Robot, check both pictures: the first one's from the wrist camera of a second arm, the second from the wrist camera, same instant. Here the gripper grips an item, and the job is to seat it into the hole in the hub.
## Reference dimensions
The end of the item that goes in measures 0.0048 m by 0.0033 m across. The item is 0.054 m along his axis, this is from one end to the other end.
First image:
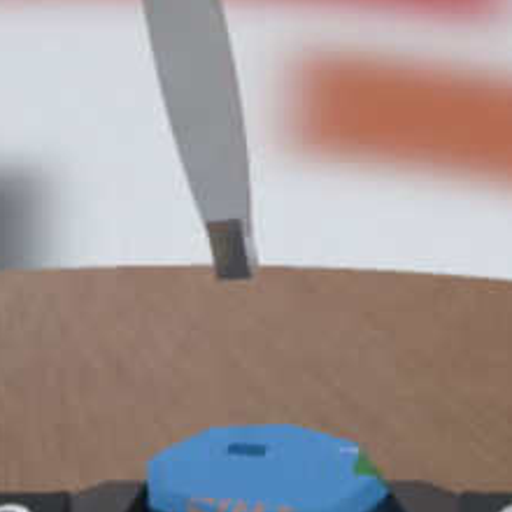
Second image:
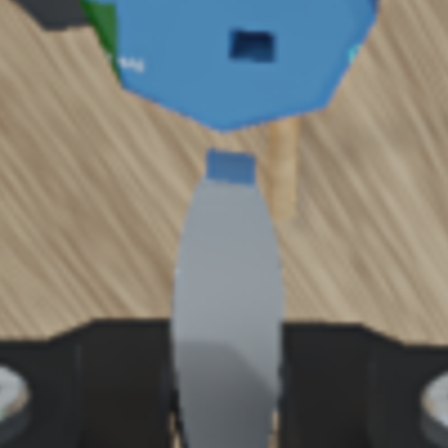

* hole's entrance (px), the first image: (246, 449)
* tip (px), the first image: (238, 275)
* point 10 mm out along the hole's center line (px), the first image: (247, 383)
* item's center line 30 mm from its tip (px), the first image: (192, 54)
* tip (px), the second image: (228, 165)
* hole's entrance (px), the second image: (251, 46)
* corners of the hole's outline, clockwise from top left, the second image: (228, 28), (276, 33), (275, 63), (227, 59)
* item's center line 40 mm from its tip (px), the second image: (226, 366)
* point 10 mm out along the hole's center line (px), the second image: (238, 88)
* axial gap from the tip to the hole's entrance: 25.1 mm
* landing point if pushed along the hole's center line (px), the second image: (262, 50)
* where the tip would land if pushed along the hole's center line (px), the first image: (238, 447)
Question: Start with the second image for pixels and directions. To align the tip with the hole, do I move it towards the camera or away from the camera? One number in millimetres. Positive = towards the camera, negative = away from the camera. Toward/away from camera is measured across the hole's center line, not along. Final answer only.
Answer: 0.1
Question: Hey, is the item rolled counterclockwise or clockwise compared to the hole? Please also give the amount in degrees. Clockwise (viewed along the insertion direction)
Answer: Hard to tell from this view: probably between 32 degrees clockwise and 3 degrees clockwise. I'd look again from closer, or from another side.
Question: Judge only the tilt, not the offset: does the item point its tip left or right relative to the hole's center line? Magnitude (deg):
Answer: left, 6 degrees
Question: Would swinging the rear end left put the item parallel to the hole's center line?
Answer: yes
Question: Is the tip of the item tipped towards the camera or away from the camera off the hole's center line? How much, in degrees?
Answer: away, 12 degrees
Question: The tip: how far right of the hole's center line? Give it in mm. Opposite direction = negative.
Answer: 1.4
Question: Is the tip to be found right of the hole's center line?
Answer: yes
